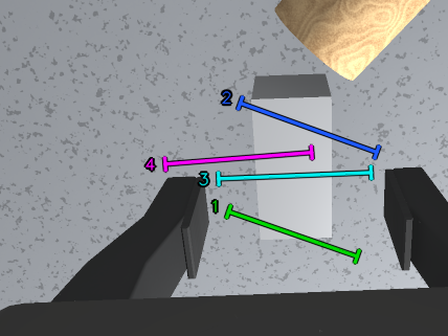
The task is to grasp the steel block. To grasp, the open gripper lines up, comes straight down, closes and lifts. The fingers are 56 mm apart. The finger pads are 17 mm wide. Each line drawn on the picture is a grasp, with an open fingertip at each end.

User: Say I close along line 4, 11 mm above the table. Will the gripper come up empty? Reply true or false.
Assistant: true
